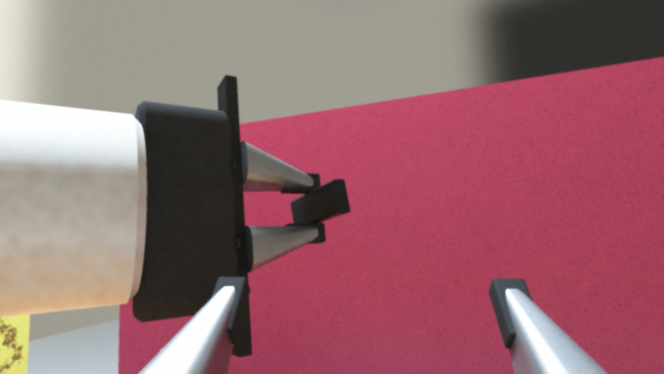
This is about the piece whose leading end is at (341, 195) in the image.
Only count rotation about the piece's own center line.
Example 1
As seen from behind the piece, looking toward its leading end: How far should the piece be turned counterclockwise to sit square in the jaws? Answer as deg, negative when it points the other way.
5
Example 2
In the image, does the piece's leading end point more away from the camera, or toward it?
Toward
